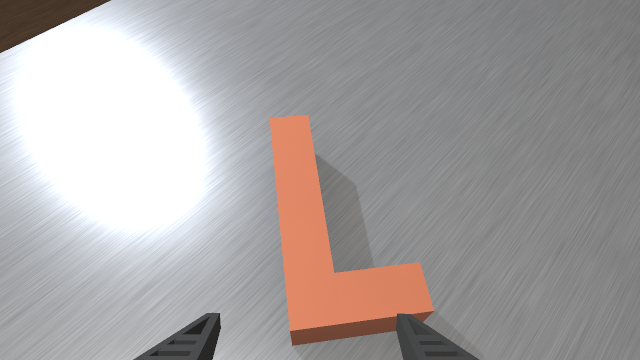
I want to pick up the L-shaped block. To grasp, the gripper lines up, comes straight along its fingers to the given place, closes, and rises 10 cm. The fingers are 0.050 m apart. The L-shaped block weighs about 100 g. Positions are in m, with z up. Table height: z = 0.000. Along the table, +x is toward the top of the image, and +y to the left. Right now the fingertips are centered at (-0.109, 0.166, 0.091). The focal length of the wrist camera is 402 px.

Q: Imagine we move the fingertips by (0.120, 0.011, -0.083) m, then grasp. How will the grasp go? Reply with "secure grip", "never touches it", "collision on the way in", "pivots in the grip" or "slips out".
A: secure grip

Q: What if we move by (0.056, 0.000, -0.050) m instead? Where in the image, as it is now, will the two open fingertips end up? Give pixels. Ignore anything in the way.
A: (256, 222) and (364, 223)

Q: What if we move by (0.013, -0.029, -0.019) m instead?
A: (320, 297) and (466, 298)

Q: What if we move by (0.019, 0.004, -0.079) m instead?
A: (248, 322) and (353, 322)

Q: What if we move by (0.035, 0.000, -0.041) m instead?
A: (249, 258) and (369, 259)

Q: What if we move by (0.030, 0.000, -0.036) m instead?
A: (247, 266) and (372, 266)
